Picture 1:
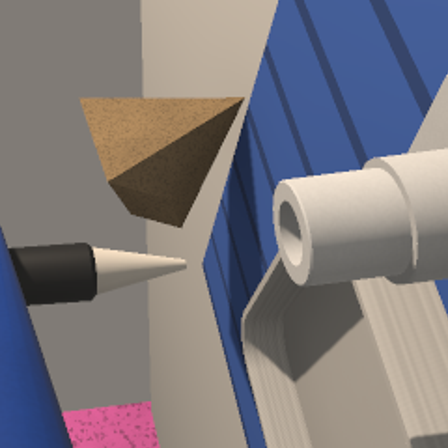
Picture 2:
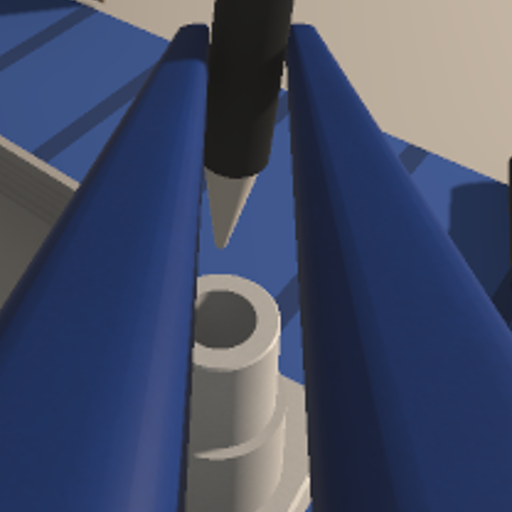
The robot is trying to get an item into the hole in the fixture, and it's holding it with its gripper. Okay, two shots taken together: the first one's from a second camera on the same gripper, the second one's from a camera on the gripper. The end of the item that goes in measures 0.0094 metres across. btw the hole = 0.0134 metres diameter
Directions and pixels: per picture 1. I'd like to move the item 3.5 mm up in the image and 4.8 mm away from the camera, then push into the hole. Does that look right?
Not yet. Tilt the item's back end 3 deg down in the image and 4 deg away from the camera, pivoting on its tip. Then make that move, and push it straight in.
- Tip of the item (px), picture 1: (185, 264)
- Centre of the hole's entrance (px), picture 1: (290, 233)
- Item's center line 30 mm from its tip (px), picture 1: (34, 275)
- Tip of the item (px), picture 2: (220, 244)
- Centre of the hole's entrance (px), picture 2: (219, 318)
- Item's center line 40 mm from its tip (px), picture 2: (248, 44)
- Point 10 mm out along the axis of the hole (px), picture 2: (221, 276)
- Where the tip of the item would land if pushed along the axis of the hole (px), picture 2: (217, 345)
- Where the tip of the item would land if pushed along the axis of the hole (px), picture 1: (300, 249)

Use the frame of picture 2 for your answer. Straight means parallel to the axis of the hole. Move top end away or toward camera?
away

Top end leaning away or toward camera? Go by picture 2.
toward

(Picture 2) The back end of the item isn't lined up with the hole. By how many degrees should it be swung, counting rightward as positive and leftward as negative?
-5°
